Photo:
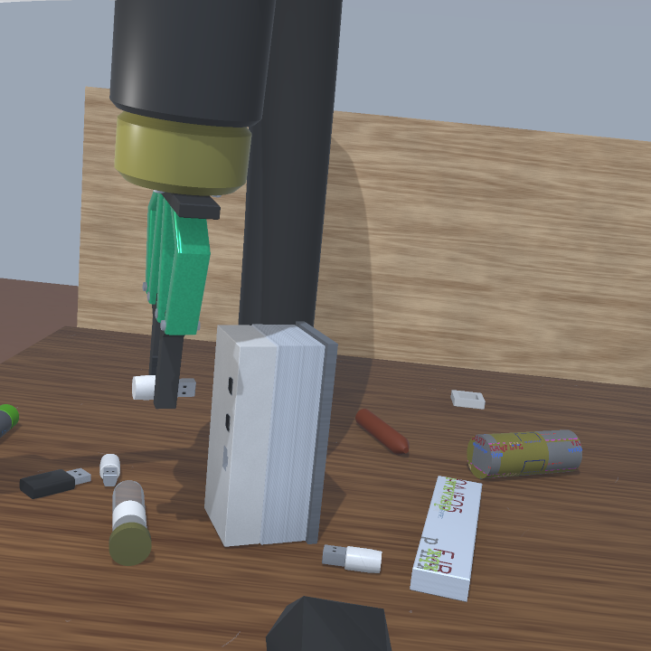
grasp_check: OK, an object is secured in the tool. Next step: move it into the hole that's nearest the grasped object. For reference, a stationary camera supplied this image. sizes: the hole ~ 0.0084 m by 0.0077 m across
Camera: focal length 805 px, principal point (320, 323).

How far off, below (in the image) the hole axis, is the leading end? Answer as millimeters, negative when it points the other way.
0.2
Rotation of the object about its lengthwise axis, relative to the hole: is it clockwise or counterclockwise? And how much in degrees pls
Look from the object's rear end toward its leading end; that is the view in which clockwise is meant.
Unclear from this view: probably between 30° clockwise and 0°. A closer look or another angle would help.
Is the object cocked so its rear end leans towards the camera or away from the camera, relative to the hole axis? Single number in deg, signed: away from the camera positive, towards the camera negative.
-1
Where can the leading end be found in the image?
(193, 386)
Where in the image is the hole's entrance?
(230, 385)
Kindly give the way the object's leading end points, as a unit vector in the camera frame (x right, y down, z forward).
[0.92, 0.00, 0.39]
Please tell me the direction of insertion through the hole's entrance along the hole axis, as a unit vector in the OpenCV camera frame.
[0.93, 0.01, 0.37]
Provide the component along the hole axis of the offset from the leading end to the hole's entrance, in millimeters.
19.5 mm
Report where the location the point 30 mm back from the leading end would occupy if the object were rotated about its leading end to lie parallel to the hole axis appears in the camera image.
(134, 387)
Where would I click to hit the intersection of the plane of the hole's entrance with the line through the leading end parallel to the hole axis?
(231, 385)
